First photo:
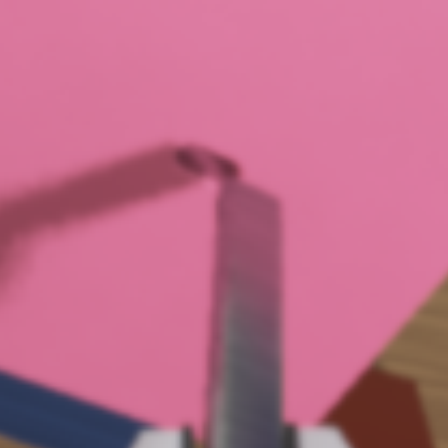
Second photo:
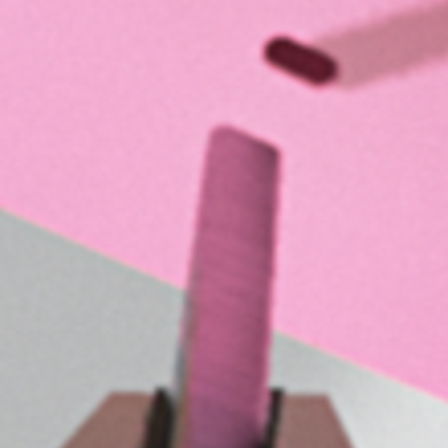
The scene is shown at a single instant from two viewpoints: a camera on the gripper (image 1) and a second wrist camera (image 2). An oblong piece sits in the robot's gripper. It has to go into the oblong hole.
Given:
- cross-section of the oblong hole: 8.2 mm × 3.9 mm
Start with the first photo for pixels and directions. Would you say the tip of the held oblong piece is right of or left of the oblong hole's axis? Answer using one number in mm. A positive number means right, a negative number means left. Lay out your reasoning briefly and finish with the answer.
Tip at x=250, y=198, oblong hole at x=207, y=166
Gap along the axis ≈ 11.4 mm
Pushed straight in, it lands at x=248, y=141
Its miss has a component of 41.0 px right
Scale that way ≈ 8.36 px/mm
Offset = 41.0 / 8.36 = 4.9 mm
Answer: 4.9
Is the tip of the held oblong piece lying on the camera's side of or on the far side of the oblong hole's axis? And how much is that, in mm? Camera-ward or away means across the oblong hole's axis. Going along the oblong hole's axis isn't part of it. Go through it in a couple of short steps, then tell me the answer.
The first photo: tip at x=250, y=198, oblong hole at x=207, y=166
The second photo: tip at x=245, y=148, oblong hole at x=301, y=62
Let g be the gap along the axis, d the offset away from the first photo's camera, and s the offset to the right in the first photo
s ≈ 4.9 mm
In the first photo it looks 3.5 mm out along the axis: 0.57 g + 0.82 d - 0.02 s = 3.5
In the second photo it looks 9.0 mm out along the axis: 0.47 g - 0.88 d + 0.12 s = 9.0
Solving: g = 11.3 mm, d = -3.5 mm
Answer: 3.5 mm to the camera's side
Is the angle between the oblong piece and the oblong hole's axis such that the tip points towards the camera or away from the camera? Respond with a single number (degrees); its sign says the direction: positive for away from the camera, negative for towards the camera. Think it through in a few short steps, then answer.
Tip at x=250, y=198
30 mm back along its center line: x=245, y=388
If it were straight, that would be at x=255, y=389
The difference has a component of 1.6 px towards the camera
At about 7.43 px/mm, that's 1.6 / 7.43 = 0.2 mm
Its rear end leans asin(0.2 / 30) = 0° that way
Answer: 0
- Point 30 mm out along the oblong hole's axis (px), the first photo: x=205, y=335
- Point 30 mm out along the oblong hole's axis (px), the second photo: x=281, y=224
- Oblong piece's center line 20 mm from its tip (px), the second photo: x=232, y=268
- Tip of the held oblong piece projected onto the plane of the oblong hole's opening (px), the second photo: x=254, y=92
